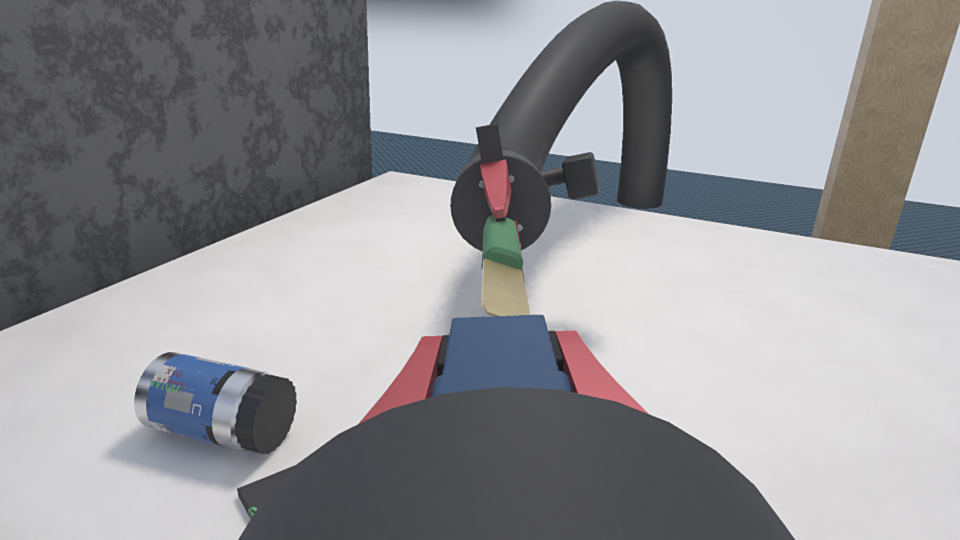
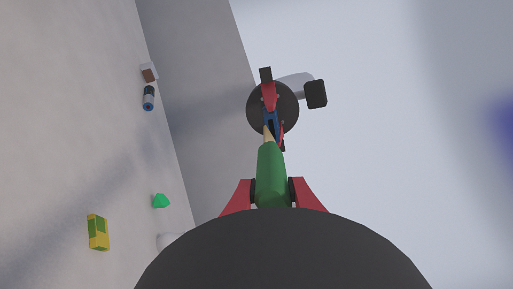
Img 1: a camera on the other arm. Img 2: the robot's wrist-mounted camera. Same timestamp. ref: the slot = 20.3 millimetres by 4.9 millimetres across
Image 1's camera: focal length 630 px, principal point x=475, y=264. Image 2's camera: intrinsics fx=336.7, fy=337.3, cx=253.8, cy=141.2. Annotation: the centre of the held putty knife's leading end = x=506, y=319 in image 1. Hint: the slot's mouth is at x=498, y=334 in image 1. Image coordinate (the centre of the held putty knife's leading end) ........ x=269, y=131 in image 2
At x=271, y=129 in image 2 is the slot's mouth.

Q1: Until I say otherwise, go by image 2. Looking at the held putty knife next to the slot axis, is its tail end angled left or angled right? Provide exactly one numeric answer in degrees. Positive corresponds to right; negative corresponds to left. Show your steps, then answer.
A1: Tip at x=269, y=131
50 mm back along its center line: x=270, y=146
If it were straight, that would be at x=269, y=146
The difference has a component of 0.4 px right
At about 1.34 px/mm, that's 0.4 / 1.34 = 0.3 mm
Its tail end leans asin(0.3 / 50) = 0° that way
Final answer: 0

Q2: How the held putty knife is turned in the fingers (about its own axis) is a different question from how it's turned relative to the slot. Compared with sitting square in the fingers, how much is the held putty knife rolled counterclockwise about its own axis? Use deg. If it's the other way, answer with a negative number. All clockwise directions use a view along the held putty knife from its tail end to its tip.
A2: 28

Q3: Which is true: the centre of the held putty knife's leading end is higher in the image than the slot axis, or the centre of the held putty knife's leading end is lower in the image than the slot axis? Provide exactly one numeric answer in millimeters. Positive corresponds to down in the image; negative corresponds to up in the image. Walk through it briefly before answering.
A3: Tip at x=269, y=131, slot at x=271, y=129
Gap along the axis ≈ 19.5 mm
Pushed straight in, it lands at x=269, y=127
Its miss has a component of 2.4 px up in the image
Scale that way ≈ 1.03 px/mm
Offset = 2.4 / 1.03 = 2.3 mm
Final answer: -2.3

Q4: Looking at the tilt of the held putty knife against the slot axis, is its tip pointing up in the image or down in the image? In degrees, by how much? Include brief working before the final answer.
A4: Tip at x=269, y=131
50 mm back along its center line: x=270, y=146
If it were straight, that would be at x=269, y=146
The difference has a component of 0.2 px up in the image
At about 1.29 px/mm, that's 0.2 / 1.29 = 0.2 mm
Its tail end leans asin(0.2 / 50) = 0° that way
Final answer: 0 degrees

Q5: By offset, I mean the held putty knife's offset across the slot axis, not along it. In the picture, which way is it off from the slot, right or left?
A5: left

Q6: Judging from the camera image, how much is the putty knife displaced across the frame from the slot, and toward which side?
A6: 2.5 mm toward the left

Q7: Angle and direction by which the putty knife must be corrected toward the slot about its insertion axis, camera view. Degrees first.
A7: 21° clockwise
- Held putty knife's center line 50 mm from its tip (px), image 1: x=503, y=278
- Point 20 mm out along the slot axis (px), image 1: x=497, y=313
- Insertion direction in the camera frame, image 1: [-0.02, 0.24, -0.97]
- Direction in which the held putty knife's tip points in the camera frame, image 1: [-0.02, 0.25, -0.97]
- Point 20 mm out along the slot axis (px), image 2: x=272, y=134
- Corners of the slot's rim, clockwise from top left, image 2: x=267, y=119, x=272, y=118, x=276, y=139, x=271, y=140
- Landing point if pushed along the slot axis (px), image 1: x=508, y=340

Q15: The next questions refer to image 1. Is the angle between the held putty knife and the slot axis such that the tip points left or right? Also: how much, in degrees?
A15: 0 degrees
